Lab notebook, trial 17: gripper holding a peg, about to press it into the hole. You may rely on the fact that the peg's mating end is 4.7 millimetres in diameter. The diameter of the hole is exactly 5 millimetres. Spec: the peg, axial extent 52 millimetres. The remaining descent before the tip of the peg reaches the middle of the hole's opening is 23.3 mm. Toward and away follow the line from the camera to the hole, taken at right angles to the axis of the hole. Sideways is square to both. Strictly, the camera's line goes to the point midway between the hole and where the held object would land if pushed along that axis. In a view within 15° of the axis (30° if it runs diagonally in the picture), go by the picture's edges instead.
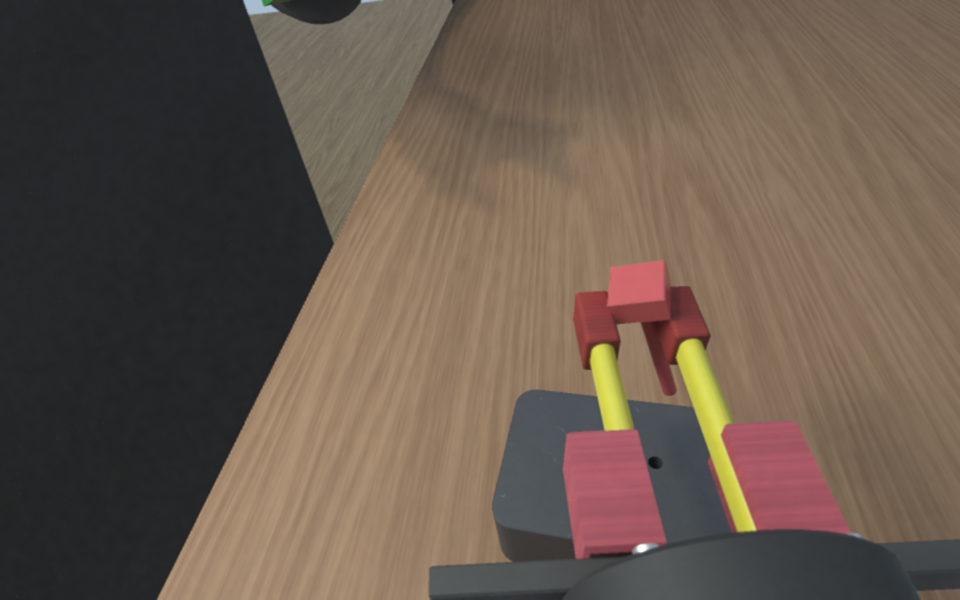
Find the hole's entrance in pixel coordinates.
(655, 462)
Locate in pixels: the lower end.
(669, 390)
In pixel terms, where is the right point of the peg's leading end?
(676, 390)
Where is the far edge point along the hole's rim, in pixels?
(656, 456)
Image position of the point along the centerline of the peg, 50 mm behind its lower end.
(637, 286)
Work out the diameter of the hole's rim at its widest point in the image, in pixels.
16 px
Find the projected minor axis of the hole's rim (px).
12 px
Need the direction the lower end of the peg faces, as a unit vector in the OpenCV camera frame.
[0.38, 0.69, 0.62]
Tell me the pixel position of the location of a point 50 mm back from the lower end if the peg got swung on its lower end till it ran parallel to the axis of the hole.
(687, 276)
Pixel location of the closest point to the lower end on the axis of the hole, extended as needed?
(661, 423)
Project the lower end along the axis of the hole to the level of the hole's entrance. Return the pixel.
(663, 430)
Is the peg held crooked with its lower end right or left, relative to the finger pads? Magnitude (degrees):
Right, 19°
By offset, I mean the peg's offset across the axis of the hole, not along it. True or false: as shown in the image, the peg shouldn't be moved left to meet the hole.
False
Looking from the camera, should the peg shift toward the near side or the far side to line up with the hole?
Near side
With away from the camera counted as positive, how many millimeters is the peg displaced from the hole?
13.8 mm
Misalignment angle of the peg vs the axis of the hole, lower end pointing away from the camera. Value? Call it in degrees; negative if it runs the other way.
6
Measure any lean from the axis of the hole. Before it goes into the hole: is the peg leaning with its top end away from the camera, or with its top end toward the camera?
toward
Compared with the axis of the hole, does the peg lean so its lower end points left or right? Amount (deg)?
Right, 14°
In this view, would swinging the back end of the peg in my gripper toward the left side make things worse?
Yes
